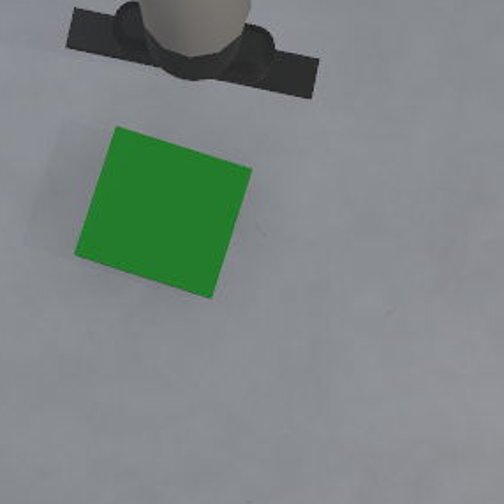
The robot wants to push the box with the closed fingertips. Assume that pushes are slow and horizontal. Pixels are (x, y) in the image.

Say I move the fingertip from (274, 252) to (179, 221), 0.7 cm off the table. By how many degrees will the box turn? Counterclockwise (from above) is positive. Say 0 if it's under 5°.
0
